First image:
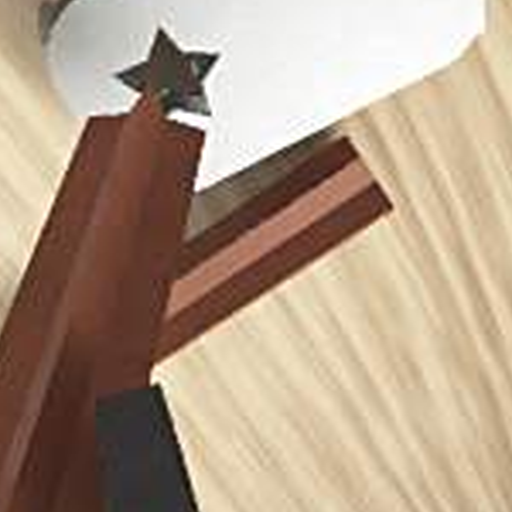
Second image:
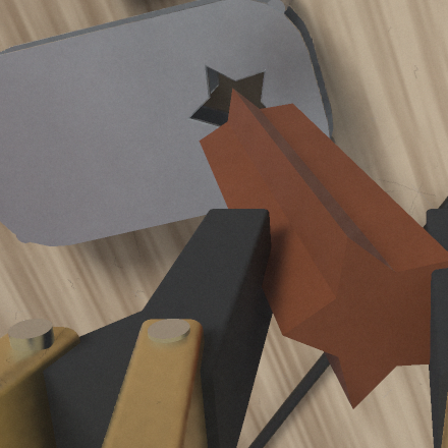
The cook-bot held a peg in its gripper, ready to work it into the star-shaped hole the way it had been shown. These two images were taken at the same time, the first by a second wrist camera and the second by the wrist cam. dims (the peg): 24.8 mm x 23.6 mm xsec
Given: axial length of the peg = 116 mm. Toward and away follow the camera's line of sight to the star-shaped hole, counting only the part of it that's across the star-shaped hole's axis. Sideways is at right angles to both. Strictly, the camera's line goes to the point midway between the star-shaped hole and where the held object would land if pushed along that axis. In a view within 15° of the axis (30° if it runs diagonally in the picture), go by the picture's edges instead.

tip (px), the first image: (147, 139)
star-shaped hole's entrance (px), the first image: (170, 80)
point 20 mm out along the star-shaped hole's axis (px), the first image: (182, 110)
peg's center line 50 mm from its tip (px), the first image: (100, 289)
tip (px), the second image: (252, 136)
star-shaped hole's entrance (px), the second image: (235, 107)
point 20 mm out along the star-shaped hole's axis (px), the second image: (222, 128)
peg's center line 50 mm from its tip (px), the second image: (289, 190)
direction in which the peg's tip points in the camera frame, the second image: [-0.29, -0.31, 0.91]
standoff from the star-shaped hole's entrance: 28.4 mm
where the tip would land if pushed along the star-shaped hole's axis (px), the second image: (267, 106)
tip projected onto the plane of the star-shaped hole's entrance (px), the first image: (133, 93)

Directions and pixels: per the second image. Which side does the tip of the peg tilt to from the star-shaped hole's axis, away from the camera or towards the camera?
away

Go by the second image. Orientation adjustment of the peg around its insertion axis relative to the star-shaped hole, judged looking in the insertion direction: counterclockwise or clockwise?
counterclockwise

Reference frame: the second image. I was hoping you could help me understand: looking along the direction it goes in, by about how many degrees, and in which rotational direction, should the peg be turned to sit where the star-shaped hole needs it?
13° counterclockwise

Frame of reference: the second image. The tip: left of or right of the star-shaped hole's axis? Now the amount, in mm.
right, 7.5 mm

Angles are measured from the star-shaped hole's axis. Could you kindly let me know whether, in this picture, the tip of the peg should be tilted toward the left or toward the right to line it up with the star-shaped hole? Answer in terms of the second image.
The tip should be tilted toward the right.

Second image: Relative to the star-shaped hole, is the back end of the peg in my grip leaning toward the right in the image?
Yes

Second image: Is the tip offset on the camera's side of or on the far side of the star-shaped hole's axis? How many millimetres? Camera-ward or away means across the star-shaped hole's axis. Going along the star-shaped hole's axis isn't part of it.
camera's side, 5.1 mm

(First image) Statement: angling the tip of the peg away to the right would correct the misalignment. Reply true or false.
false

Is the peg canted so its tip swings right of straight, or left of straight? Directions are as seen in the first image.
Right
